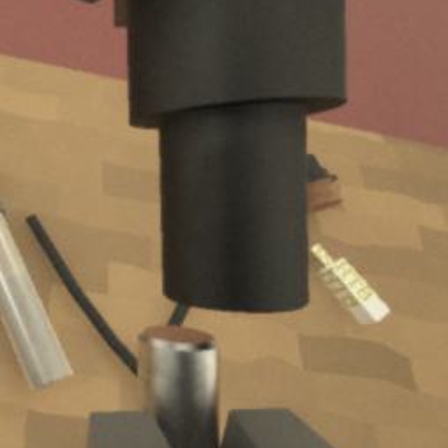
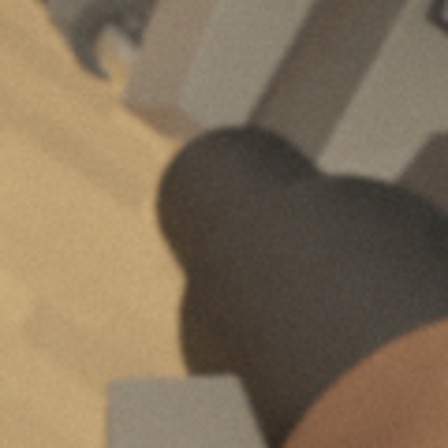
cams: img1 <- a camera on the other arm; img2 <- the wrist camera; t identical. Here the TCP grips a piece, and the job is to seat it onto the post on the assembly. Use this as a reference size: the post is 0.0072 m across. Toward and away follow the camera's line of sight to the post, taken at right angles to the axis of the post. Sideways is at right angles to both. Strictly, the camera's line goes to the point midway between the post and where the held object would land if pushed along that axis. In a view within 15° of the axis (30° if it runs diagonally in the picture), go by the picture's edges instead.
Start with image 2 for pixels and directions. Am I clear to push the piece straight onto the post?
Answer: Not yet. Shift the piece 4.1 mm right and 3.1 mm down in the image. Then push it straight on.
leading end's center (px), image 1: (230, 299)
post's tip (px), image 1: (177, 334)
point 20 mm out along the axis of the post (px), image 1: (177, 125)
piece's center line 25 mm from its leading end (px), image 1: (225, 35)
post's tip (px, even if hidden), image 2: (273, 223)
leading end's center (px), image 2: (234, 201)
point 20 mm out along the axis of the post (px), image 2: (390, 360)
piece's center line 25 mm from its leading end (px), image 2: (394, 398)
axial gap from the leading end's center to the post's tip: 3.3 mm
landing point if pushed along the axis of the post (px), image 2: (221, 185)
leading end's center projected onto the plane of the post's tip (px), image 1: (230, 333)
